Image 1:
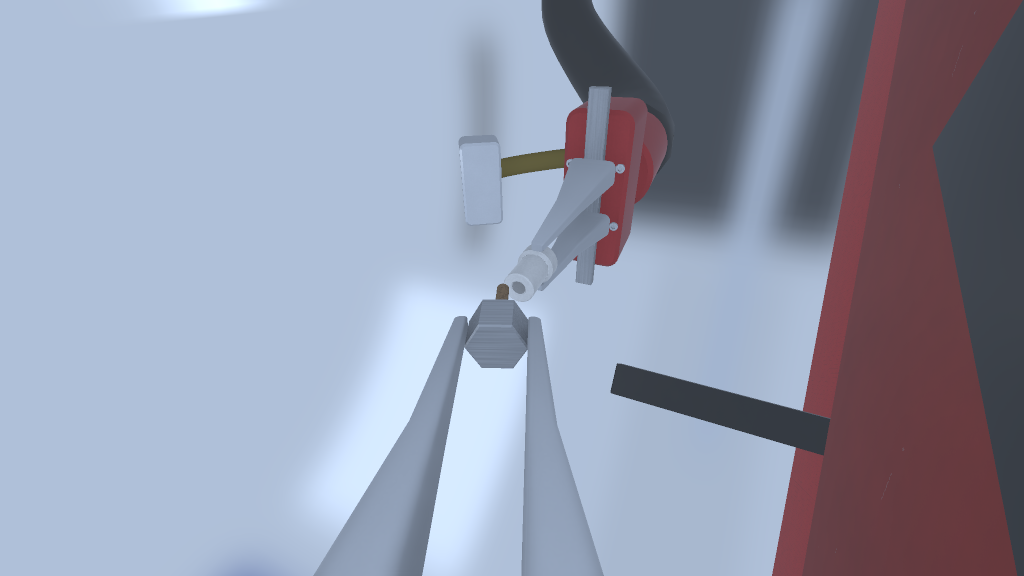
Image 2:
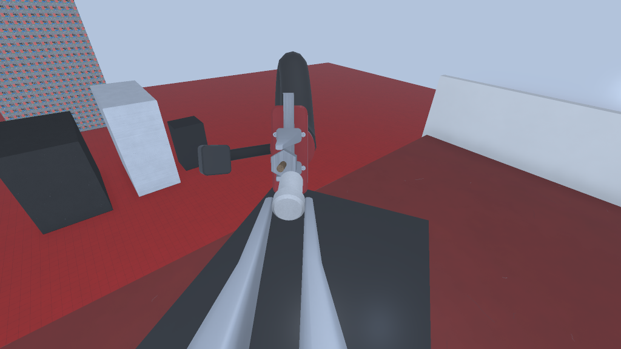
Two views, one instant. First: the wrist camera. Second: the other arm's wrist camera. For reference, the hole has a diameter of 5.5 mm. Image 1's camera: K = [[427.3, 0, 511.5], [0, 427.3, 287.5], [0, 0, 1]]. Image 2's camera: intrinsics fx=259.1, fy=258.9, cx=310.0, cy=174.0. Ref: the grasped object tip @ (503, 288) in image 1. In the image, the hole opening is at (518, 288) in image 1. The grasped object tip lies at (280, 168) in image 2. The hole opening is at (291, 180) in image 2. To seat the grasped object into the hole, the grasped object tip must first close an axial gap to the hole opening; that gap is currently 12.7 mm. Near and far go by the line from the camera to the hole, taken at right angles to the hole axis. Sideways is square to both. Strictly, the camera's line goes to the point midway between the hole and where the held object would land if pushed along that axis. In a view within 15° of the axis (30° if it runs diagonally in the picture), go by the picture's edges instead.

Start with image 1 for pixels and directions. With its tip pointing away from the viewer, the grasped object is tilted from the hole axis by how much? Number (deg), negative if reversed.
12
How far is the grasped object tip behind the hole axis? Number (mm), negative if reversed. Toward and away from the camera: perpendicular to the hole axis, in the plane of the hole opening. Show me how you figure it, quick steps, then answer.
Image 1: tip at (503, 288), hole at (518, 288)
Image 2: tip at (280, 168), hole at (291, 180)
Let g be the gap along the axis, d the offset away from image 1's camera, and s the offset to the right in image 1
s ≈ -4.2 mm
In image 1 it looks 3.4 mm out along the axis: 0.64 g + 0.77 d + 0.02 s = 3.4
In image 2 it looks -7.5 mm across the axis (right is positive): 0.76 d + 0.65 s = -7.5
Solving: g = 13.0 mm, d = -6.3 mm
Answer: -6.3
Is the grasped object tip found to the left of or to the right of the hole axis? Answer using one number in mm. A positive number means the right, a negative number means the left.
-4.2
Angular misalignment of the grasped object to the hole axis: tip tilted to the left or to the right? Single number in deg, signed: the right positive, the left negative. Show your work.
Tip at (503, 288)
30 mm back along its center line: (496, 344)
If it were straight, that would be at (460, 339)
The difference has a component of 30.6 px to the right
At about 3.37 px/mm, that's 30.6 / 3.37 = 9.1 mm
Its rear end leans asin(9.1 / 30) = 18° that way, so its tip points to the left
Answer: -18
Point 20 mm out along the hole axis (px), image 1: (495, 317)
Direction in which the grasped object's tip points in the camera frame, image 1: [0.05, -0.54, 0.84]
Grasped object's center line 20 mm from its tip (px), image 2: (283, 164)
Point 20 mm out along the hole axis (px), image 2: (293, 163)
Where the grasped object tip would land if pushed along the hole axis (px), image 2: (277, 180)
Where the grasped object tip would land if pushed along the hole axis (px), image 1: (517, 271)
